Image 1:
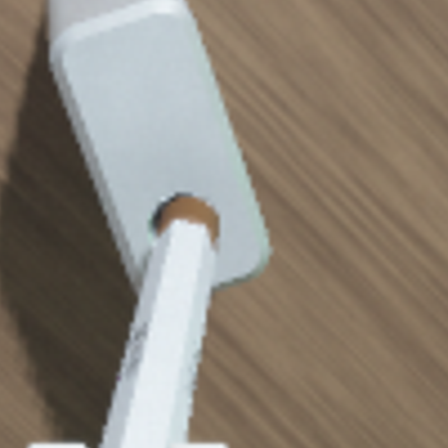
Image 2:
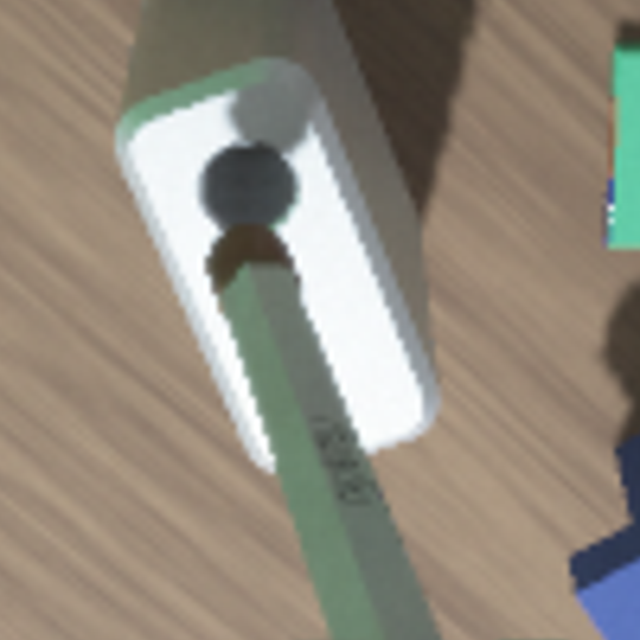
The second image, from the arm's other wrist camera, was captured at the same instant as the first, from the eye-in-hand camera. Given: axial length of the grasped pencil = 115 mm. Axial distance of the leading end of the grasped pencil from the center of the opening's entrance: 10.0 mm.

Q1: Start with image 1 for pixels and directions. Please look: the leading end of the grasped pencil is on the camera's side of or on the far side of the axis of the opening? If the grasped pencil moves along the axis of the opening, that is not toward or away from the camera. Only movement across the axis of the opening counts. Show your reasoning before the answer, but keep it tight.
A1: Image 1: leading end at [190, 222], opening at [183, 226]
Image 2: leading end at [246, 259], opening at [248, 188]
Let g be the gap along the axis, d the offset away from image 1's camera, and s the offset to the right in image 1
s ≈ 1.3 mm
In image 1 it looks -0.3 mm out along the axis: 0.33 g + 0.95 d - 0.01 s = -0.3
In image 2 it looks 7.4 mm out along the axis: 0.37 g - 0.87 d + 0.33 s = 7.4
Solving: g = 10.0 mm, d = -3.8 mm
=> Camera's side

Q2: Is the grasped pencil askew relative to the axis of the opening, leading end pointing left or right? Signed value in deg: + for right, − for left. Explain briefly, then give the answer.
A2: Leading end at [190, 222]
50 mm back along its center line: [163, 352]
If it were straight, that would be at [226, 347]
The difference has a component of 62.7 px left
At about 7.98 px/mm, that's 62.7 / 7.98 = 7.9 mm
Its tail end leans asin(7.9 / 50) = 9° that way, so its leading end points right
=> 9
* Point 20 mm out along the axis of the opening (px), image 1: [195, 269]
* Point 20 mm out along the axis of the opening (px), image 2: [244, 262]
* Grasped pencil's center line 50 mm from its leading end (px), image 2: [326, 473]
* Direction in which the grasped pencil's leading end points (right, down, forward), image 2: [-0.15, -0.51, 0.85]
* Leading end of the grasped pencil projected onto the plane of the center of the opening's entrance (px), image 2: [248, 222]
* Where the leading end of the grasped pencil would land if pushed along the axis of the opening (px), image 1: [184, 202]

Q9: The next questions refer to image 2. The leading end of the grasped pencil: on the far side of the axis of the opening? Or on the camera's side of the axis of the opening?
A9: Far side

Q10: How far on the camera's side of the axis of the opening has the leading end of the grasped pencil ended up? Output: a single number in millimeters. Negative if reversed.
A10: -4.0
